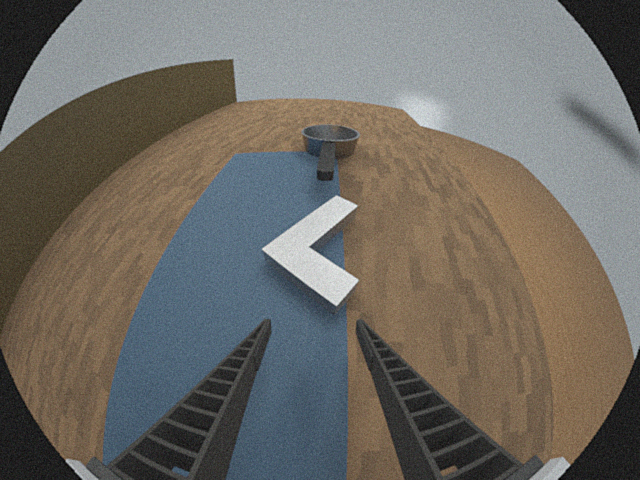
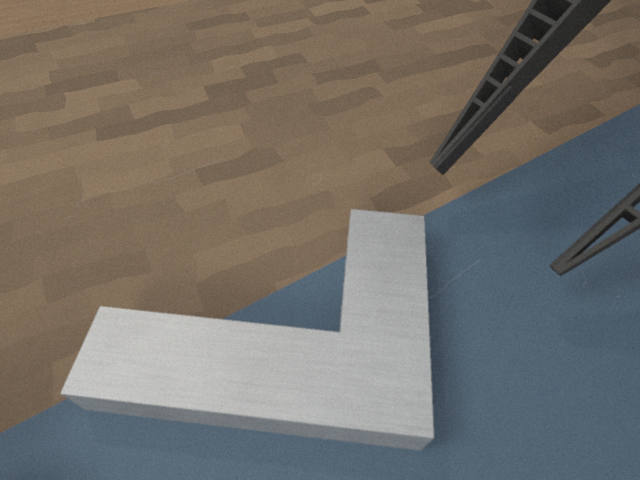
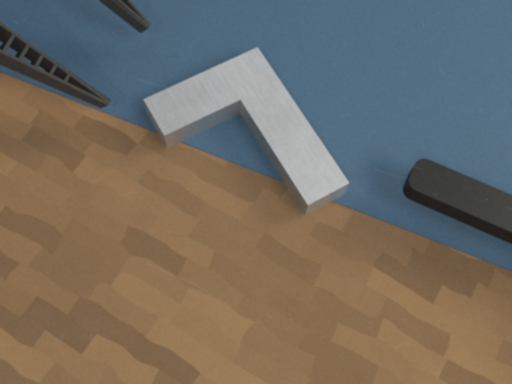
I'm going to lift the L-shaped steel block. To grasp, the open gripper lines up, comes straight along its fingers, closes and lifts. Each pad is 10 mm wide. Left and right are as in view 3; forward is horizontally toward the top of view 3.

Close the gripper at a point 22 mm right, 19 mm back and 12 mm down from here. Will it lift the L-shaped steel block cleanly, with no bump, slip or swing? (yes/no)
no
